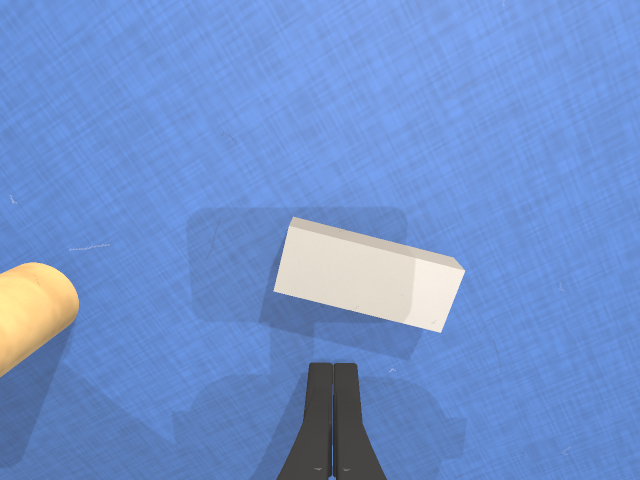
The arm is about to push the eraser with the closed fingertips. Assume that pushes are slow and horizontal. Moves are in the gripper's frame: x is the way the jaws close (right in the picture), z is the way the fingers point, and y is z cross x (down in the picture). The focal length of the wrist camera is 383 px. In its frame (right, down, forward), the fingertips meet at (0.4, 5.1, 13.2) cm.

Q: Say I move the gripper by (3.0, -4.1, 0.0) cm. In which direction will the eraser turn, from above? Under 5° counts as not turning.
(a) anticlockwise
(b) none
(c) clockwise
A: a

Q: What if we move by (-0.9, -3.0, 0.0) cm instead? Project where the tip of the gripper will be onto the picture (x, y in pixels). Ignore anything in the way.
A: (306, 307)

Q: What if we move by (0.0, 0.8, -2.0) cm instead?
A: (332, 453)
